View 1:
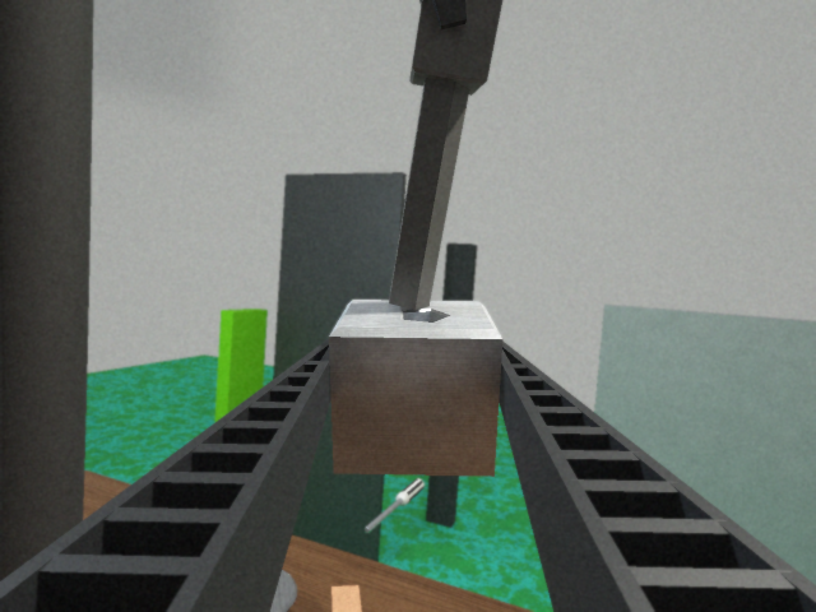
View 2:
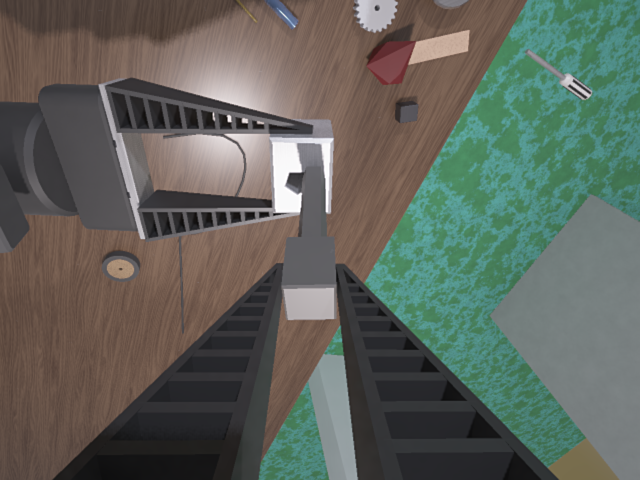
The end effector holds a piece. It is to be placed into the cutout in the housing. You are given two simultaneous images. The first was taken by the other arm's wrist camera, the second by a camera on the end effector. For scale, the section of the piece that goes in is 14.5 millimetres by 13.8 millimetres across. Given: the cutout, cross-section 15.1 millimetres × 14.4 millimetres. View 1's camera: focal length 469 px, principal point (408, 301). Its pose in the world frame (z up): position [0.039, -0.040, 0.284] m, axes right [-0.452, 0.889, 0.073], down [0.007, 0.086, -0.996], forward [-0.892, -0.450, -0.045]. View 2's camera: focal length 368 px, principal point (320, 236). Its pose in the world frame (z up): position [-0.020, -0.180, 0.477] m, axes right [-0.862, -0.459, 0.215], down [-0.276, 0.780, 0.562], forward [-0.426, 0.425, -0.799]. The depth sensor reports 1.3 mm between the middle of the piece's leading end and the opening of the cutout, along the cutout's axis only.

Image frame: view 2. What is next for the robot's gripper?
Tilt the piece's rear end 9° closer to the camera, pivoting on its leading end. Roll it 3° clockwise, as seen from its rear end. Shift the piece 10.0 mm left and 5.7 mm farther from the camera. Then slide it straight in.

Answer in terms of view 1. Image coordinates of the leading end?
(407, 302)

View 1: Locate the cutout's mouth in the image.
(423, 315)

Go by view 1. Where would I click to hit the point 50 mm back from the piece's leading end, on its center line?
(433, 149)

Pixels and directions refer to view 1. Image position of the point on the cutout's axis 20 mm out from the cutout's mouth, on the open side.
(424, 252)

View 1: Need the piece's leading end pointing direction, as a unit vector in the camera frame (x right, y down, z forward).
[-0.17, 0.95, 0.26]

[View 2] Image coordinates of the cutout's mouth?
(297, 182)

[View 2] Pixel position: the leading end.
(314, 175)

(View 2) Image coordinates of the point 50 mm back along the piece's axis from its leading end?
(312, 227)

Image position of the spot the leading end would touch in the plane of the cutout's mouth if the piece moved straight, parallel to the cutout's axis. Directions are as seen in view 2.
(314, 174)

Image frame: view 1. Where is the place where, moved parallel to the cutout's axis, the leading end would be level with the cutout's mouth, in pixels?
(407, 306)

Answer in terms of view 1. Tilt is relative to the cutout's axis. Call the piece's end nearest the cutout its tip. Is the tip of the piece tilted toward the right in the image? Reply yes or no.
no

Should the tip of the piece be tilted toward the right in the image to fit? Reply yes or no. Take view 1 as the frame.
yes

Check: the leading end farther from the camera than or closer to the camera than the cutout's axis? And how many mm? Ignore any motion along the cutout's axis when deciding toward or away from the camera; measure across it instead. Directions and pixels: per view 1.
farther, 10.2 mm

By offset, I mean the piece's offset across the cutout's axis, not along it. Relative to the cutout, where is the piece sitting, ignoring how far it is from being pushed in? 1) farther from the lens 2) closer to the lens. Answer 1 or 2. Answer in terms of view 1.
1
